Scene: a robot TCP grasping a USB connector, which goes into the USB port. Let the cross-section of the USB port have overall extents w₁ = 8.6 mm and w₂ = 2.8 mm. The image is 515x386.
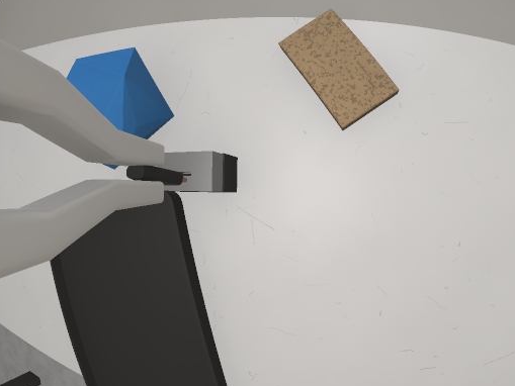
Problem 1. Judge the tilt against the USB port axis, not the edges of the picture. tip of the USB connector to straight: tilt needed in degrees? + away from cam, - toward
+3°
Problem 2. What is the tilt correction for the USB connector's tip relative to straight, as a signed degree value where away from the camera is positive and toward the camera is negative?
+3°
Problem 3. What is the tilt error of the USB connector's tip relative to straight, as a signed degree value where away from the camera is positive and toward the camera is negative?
-3°
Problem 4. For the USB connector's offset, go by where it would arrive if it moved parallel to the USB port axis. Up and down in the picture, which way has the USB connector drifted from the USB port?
Down
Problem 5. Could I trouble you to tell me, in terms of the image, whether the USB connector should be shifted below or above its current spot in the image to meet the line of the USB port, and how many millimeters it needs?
Above, 3.1 mm
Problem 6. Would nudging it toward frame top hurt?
No
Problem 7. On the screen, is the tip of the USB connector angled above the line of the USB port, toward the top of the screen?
No
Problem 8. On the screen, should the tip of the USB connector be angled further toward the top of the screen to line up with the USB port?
Yes
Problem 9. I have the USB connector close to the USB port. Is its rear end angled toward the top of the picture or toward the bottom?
Top
